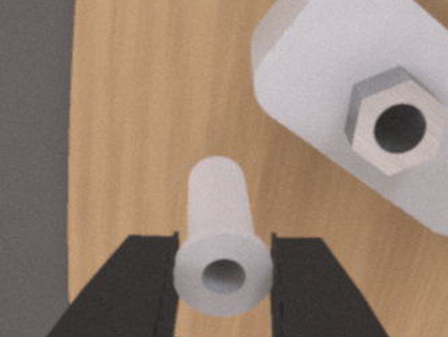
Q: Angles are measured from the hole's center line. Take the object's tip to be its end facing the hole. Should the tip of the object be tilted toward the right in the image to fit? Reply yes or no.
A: yes
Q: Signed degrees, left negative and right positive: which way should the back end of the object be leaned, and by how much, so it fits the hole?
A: -4°
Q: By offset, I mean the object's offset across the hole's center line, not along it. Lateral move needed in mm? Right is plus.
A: 32.5 mm
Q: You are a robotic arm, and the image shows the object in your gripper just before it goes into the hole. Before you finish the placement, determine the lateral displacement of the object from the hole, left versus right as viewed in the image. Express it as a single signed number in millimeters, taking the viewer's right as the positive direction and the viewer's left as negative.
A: -32.5 mm
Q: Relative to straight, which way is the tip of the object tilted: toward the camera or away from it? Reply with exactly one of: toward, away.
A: away
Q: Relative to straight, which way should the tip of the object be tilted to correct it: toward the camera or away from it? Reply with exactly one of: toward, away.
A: toward
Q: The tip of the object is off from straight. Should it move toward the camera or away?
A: toward
